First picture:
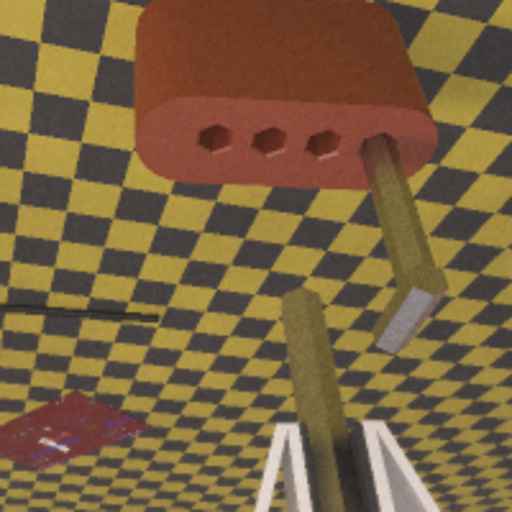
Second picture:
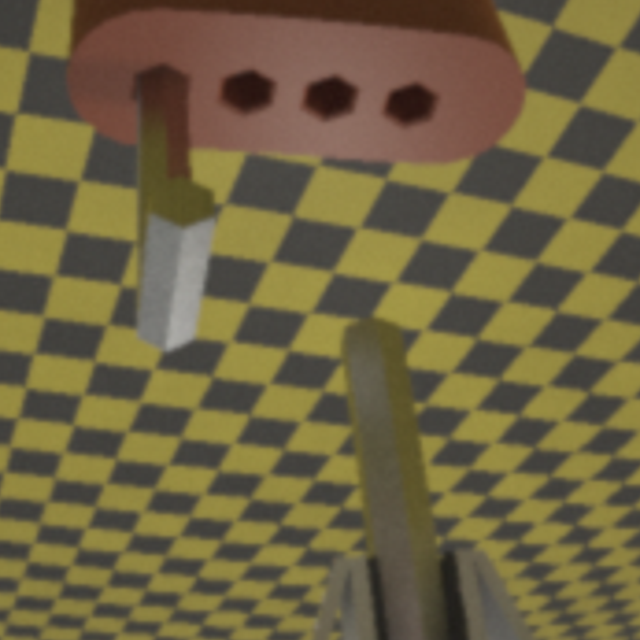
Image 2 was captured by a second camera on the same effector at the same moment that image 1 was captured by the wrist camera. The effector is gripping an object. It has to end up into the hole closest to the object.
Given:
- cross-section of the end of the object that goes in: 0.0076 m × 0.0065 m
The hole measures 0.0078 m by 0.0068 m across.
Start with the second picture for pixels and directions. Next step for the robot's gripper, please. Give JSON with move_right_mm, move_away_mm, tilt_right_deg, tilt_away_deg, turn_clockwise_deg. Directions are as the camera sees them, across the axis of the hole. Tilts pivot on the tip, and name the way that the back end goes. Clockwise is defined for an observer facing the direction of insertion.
{"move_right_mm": 0.6, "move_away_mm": 0.2, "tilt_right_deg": 0, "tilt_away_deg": -6, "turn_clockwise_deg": 6}
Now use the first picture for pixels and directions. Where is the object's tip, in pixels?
(299, 298)
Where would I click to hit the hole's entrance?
(270, 142)
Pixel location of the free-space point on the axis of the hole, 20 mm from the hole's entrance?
(281, 211)
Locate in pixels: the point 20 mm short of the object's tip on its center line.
(316, 393)
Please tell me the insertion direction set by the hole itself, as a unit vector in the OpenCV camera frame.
[-0.01, -0.80, 0.59]
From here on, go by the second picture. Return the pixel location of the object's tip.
(369, 331)
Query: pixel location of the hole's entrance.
(330, 98)
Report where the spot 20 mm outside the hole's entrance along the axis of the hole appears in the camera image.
(350, 200)
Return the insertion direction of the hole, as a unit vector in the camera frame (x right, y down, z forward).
[-0.01, -0.80, 0.59]
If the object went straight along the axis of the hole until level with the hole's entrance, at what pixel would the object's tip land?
(325, 98)
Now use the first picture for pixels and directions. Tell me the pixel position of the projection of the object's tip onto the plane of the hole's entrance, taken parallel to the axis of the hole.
(273, 142)
